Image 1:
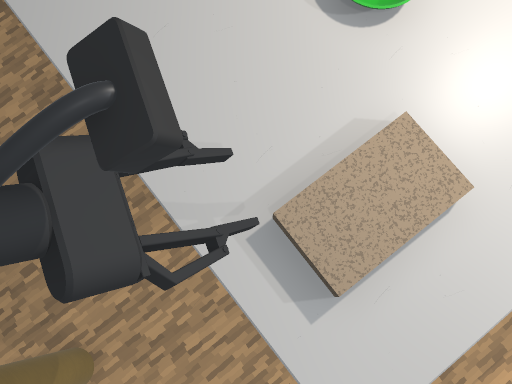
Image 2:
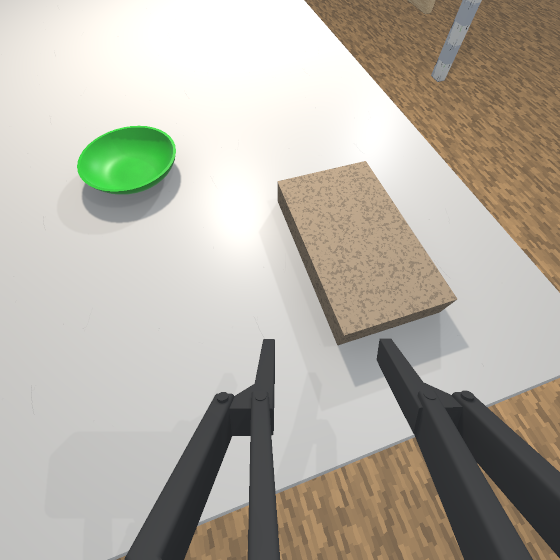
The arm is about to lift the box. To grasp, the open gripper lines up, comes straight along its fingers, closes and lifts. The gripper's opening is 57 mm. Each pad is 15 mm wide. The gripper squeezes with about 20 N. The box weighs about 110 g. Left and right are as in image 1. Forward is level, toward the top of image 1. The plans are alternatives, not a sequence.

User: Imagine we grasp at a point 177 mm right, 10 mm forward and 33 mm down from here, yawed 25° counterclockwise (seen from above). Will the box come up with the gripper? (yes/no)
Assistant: no

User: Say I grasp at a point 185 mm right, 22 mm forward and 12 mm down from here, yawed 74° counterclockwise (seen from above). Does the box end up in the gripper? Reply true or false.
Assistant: false

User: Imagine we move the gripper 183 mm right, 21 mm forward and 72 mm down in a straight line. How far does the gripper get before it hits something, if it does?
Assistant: About 118 mm

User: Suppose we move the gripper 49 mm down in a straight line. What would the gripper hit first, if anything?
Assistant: Nothing

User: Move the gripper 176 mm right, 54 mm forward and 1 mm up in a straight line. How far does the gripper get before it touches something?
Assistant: All the way

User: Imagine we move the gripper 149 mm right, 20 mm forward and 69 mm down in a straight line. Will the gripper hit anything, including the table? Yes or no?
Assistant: Yes
